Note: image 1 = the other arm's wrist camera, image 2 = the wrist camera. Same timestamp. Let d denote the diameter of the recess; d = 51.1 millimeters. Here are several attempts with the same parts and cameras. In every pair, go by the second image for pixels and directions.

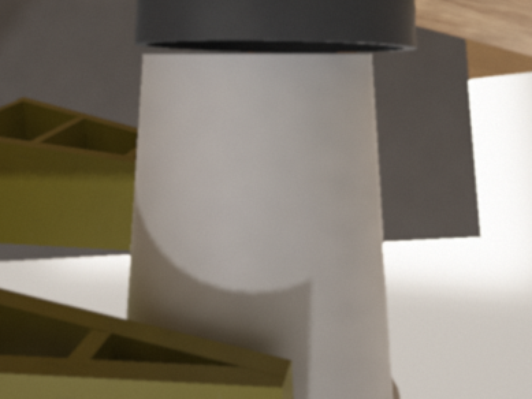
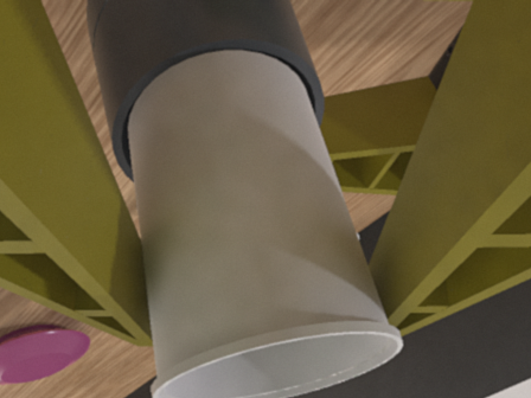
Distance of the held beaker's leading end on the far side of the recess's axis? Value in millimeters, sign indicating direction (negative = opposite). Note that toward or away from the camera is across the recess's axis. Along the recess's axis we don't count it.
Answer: -3.6
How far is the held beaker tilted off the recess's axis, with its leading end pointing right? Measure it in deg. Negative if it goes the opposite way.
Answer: 2.5
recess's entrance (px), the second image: x=221, y=136

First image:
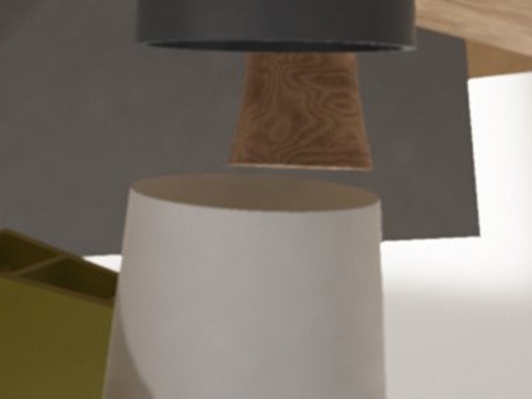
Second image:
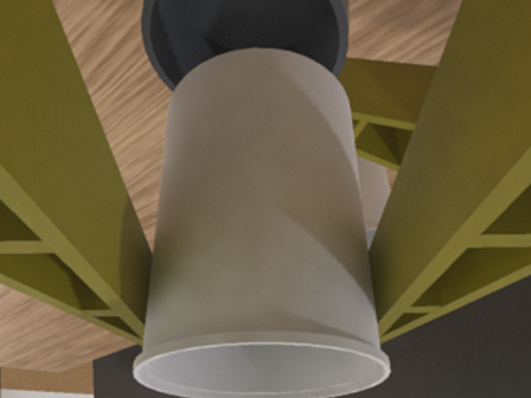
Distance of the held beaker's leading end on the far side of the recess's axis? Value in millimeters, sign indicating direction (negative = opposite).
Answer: -2.2
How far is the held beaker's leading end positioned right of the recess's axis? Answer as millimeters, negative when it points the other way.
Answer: 5.2
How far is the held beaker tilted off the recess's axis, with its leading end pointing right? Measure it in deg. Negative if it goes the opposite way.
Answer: -3.8
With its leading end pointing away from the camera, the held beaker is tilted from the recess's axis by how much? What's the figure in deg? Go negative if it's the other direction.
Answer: 1.1
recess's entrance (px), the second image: x=244, y=48

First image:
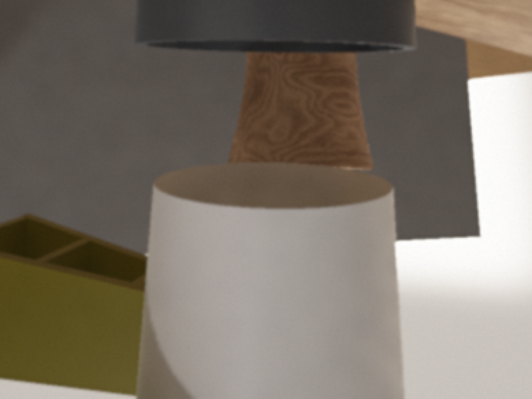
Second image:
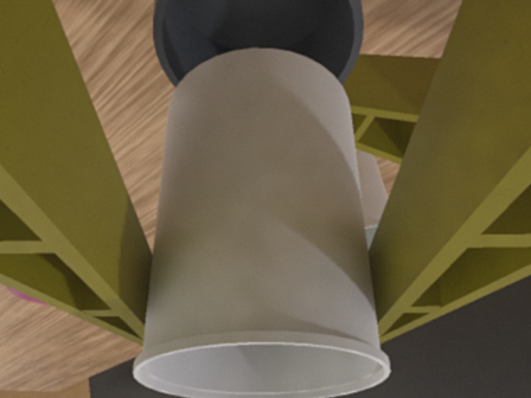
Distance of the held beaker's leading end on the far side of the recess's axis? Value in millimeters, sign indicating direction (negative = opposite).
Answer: 0.0
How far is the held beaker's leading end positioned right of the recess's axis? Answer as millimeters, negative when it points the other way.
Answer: 0.0
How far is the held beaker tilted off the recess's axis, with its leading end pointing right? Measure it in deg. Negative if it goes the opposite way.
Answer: 0.0
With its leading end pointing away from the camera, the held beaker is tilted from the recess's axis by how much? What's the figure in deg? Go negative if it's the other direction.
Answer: 0.0
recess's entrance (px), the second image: x=258, y=46
